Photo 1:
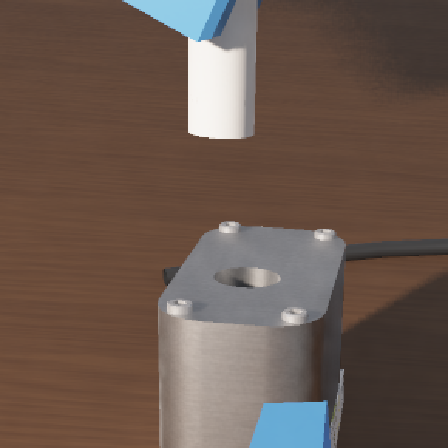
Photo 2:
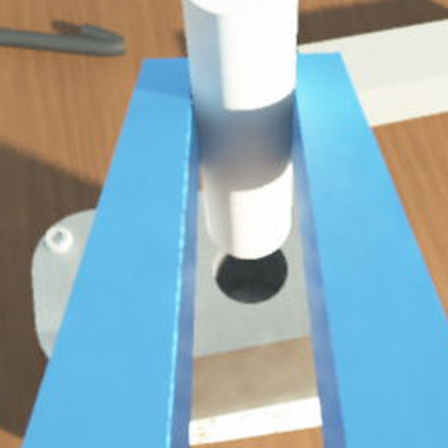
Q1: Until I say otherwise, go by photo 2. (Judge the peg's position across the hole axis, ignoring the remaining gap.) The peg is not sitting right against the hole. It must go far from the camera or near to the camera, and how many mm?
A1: Far from the camera, by 6 mm.
